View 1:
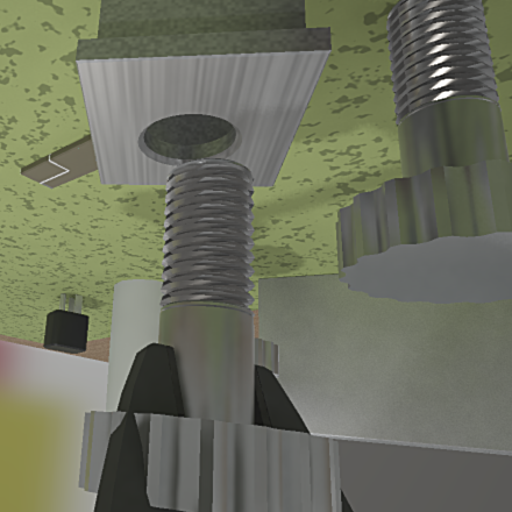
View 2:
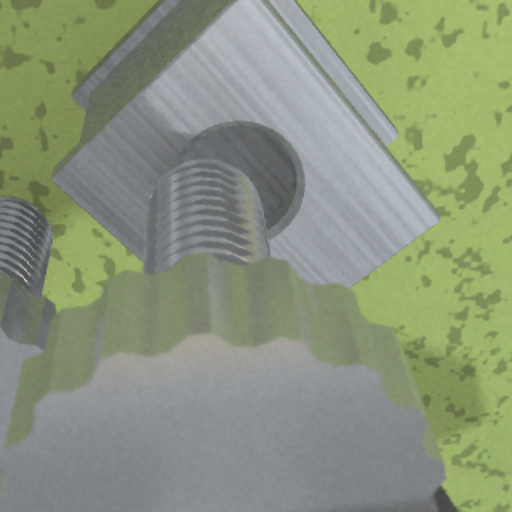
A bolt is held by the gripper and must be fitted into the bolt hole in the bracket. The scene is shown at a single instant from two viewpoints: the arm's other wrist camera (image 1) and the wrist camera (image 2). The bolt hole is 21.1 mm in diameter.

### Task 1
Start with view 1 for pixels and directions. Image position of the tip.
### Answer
[208, 177]

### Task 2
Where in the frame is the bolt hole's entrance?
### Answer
[188, 142]

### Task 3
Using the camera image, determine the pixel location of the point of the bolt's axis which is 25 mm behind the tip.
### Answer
[206, 278]

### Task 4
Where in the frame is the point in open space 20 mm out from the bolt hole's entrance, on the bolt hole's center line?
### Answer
[185, 220]

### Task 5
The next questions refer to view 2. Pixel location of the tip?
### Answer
[204, 212]

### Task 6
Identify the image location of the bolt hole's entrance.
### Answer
[237, 187]

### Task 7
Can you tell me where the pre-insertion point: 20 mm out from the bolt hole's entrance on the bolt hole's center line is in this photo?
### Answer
[244, 243]

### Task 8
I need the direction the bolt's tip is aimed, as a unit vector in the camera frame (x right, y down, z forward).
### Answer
[-0.06, -0.66, 0.75]

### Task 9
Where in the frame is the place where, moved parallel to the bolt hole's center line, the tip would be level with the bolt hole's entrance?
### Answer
[203, 193]

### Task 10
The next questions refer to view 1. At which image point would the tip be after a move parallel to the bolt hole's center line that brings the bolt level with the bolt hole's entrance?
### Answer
[209, 149]

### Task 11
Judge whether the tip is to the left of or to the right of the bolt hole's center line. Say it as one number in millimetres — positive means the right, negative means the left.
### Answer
4.8

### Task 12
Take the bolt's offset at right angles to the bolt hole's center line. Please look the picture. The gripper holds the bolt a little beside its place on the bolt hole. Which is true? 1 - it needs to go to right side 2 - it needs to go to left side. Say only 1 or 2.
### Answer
2

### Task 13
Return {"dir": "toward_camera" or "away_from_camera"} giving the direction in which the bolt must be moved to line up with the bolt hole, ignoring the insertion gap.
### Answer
{"dir": "toward_camera"}

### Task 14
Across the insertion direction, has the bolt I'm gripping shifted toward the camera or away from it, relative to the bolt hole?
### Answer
It has shifted away from the camera.

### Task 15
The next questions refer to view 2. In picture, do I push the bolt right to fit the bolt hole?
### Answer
Yes
